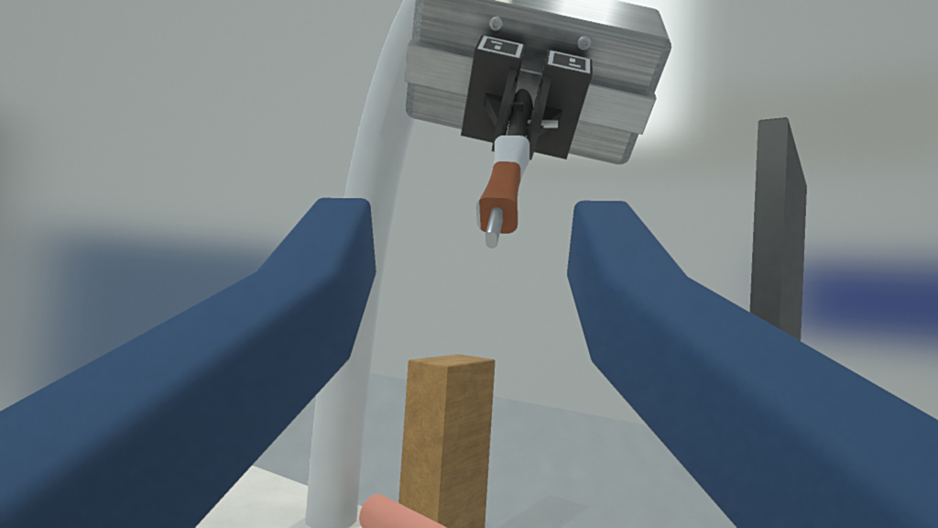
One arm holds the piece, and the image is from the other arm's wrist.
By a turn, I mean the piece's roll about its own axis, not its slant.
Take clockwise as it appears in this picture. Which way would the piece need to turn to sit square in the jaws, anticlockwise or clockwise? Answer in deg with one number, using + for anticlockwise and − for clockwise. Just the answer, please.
-12

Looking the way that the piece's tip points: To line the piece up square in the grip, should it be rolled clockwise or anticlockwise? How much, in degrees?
12° anticlockwise

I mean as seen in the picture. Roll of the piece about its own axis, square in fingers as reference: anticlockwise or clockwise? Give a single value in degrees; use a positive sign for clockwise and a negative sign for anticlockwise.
-12

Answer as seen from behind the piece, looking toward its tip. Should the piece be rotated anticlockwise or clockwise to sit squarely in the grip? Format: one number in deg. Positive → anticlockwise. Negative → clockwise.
12

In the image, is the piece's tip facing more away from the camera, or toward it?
Toward
